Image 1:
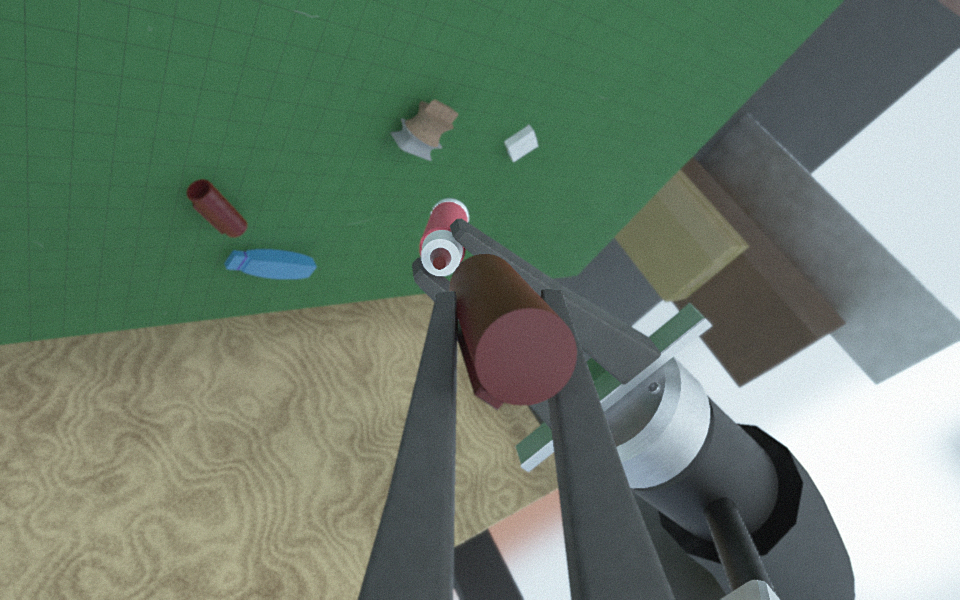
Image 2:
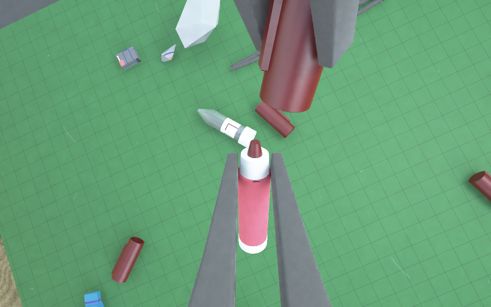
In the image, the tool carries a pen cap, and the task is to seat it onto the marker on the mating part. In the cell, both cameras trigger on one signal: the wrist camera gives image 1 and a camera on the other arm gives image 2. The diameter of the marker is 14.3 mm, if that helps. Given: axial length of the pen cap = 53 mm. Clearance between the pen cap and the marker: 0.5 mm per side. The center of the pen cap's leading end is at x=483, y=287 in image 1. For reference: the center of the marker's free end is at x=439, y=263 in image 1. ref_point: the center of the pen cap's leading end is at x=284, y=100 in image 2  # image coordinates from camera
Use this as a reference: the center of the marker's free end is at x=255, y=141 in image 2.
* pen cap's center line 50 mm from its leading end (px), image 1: x=523, y=352
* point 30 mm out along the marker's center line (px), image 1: x=432, y=296
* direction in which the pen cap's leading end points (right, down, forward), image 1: [-0.14, -0.27, 0.95]
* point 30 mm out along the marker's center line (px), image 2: x=256, y=75
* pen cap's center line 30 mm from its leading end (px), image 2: x=308, y=10
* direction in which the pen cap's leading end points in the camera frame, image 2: [-0.16, 0.79, 0.59]
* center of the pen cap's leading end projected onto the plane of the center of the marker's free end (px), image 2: x=280, y=154
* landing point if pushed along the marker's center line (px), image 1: x=482, y=262

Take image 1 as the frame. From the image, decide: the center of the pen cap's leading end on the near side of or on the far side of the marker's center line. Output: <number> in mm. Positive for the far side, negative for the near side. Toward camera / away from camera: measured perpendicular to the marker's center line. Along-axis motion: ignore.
-1.9

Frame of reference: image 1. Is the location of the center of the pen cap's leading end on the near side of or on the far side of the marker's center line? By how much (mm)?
near side, 1.9 mm

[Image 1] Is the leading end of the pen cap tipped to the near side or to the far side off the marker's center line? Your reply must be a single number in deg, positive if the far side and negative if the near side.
6

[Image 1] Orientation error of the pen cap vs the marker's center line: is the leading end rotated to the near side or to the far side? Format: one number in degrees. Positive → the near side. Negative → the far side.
-6

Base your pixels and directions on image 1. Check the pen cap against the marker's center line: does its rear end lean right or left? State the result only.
right

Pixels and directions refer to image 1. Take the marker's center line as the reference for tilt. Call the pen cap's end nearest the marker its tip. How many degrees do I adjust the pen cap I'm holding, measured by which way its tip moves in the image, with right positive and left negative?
7°
